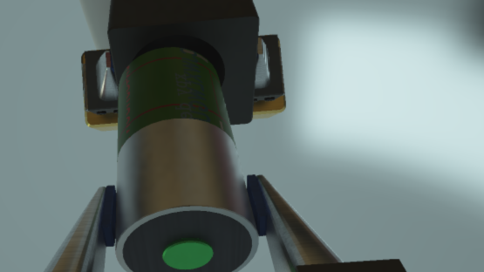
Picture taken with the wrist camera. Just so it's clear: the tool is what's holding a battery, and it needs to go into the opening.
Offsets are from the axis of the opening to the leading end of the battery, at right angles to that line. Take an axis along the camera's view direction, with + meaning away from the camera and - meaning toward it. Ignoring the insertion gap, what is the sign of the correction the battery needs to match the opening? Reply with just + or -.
+

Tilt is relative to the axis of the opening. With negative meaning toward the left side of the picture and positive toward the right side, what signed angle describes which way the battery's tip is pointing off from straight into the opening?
-2°

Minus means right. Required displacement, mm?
-3.0 mm
